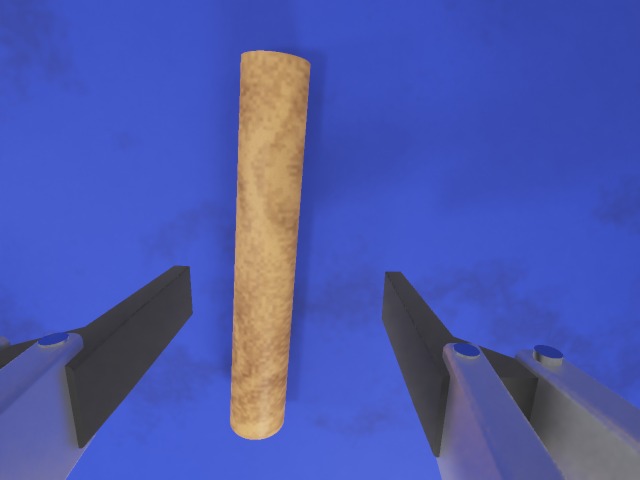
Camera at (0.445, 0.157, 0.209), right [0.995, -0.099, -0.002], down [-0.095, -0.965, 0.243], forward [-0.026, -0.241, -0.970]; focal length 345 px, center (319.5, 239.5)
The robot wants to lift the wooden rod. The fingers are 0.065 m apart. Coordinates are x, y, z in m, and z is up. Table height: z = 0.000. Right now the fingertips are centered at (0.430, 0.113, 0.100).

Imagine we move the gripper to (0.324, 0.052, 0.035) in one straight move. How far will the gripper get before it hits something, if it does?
All the way

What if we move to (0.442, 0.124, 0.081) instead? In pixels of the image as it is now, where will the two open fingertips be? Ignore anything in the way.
(235, 239) and (404, 244)

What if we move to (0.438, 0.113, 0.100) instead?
(215, 288) and (407, 293)
